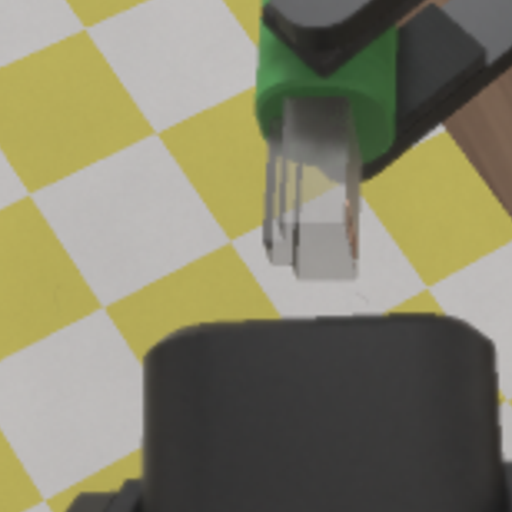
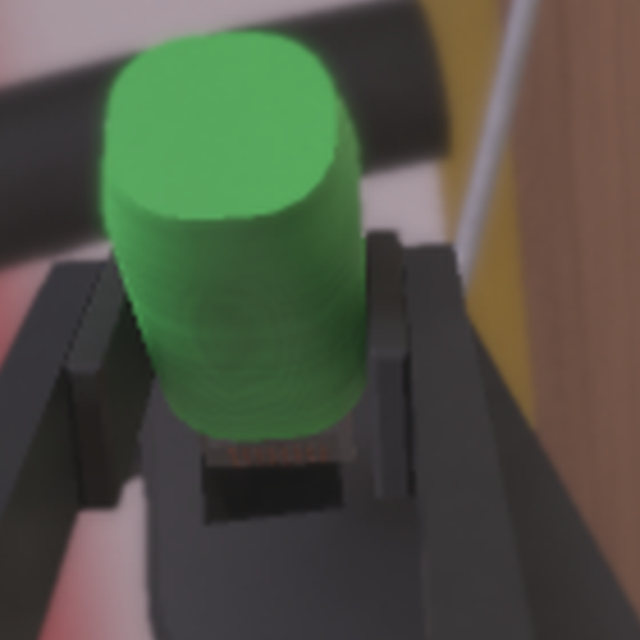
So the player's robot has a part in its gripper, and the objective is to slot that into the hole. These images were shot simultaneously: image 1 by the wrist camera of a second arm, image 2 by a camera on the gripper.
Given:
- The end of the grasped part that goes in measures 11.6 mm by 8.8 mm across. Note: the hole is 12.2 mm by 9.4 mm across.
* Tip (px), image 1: (319, 254)
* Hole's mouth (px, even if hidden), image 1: (310, 357)
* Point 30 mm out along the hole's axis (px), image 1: (303, 87)
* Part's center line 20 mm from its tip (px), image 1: (326, 88)
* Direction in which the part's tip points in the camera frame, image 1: [-0.02, 0.96, -0.29]
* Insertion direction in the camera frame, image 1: [0.04, 0.97, -0.23]
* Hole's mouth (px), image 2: (271, 478)
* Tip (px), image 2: (280, 426)
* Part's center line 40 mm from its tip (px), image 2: (231, 176)
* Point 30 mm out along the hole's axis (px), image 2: (211, 312)
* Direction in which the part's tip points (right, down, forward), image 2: [0.03, 0.45, 0.89]
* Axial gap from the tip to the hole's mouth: 0.0121 m
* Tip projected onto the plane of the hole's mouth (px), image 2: (299, 485)
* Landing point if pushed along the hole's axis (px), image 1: (322, 365)

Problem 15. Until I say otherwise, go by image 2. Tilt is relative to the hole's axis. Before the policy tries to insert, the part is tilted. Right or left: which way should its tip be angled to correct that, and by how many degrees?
Right, 3 degrees

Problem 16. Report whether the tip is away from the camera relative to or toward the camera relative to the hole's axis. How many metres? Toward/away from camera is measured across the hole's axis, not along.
Toward, 0.0015 m

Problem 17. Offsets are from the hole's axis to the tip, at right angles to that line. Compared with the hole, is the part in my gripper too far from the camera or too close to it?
It's too close to the camera.

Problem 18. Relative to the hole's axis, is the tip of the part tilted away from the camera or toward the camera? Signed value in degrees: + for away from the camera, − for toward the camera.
4

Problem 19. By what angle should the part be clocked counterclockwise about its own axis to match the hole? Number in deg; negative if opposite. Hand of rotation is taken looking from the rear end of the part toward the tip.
3

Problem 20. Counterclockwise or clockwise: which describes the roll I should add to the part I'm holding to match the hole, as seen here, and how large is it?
Counterclockwise, 3°.

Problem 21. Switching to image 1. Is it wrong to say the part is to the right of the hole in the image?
No
